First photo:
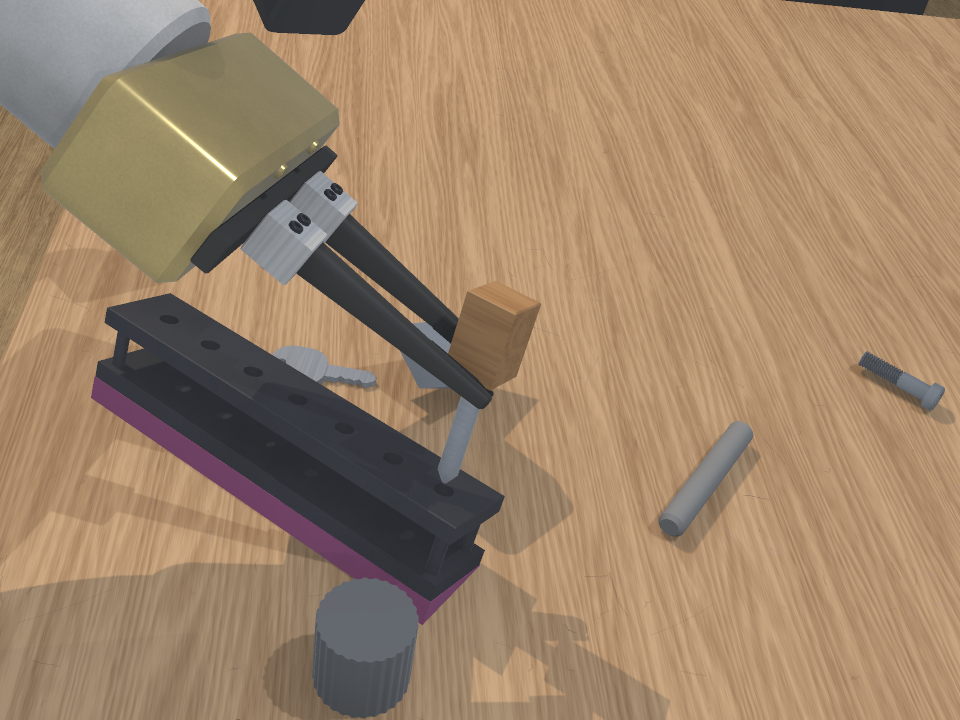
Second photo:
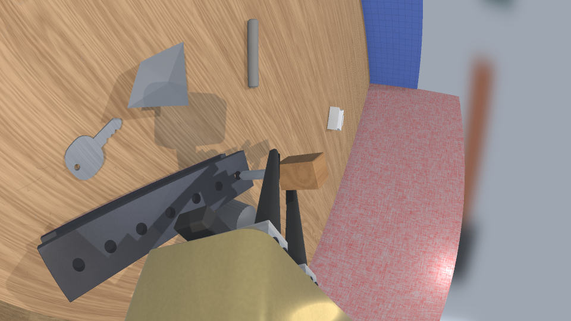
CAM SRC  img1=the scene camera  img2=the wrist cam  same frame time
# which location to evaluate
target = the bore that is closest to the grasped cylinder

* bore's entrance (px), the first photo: (443, 490)
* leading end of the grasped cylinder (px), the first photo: (444, 481)
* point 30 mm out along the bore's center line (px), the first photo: (469, 415)
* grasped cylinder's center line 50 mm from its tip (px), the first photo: (486, 353)
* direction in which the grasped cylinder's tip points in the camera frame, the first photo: [-0.28, 0.87, 0.41]
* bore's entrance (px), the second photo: (238, 175)
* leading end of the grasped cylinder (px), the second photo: (240, 175)
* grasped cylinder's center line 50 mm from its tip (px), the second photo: (293, 172)
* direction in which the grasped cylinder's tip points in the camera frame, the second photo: [-0.83, 0.09, 0.55]
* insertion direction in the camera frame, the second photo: [-0.84, 0.09, 0.54]
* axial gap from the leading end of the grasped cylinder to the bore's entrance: 3.0 mm
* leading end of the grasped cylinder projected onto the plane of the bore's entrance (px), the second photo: (237, 175)
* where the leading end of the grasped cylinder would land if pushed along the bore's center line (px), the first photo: (442, 489)

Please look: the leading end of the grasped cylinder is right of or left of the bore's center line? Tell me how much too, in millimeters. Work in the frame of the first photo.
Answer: left, 0.7 mm

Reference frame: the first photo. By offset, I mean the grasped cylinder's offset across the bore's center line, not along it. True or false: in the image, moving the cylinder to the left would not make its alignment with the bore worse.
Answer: False

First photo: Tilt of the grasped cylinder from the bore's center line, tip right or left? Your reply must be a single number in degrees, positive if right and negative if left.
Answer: 1

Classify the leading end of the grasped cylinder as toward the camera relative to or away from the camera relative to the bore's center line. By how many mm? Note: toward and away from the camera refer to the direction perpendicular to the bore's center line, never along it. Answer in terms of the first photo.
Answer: away, 0.3 mm
